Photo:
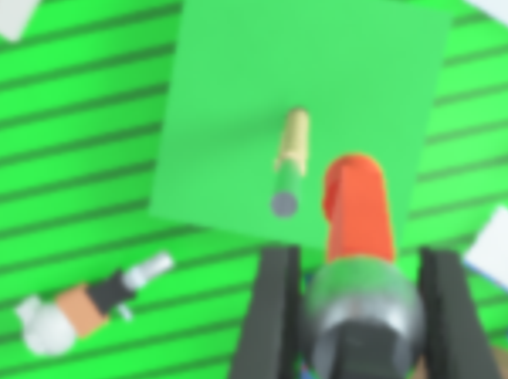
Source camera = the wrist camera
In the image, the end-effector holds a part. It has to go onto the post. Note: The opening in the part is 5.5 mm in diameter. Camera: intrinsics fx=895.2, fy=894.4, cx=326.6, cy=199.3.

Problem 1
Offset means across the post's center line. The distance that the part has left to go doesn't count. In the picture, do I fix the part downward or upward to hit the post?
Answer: Fix it downward in the picture.

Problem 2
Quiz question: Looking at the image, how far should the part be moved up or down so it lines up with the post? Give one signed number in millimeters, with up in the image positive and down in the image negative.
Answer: -7 mm

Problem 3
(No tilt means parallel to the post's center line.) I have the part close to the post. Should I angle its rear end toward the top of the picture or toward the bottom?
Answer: Top

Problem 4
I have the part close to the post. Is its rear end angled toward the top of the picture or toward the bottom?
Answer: Bottom
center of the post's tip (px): [284, 205]
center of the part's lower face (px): [353, 181]
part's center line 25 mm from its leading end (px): [356, 238]
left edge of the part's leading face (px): [323, 181]
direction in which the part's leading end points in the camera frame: [0.01, -0.33, 0.94]
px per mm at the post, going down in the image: 5.5

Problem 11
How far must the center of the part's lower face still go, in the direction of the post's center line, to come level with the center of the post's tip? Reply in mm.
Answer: Hard to tell from nearly end-on: probably 8 to 25 mm. A look from the side would help.
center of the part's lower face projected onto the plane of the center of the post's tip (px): [350, 167]
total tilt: 7°
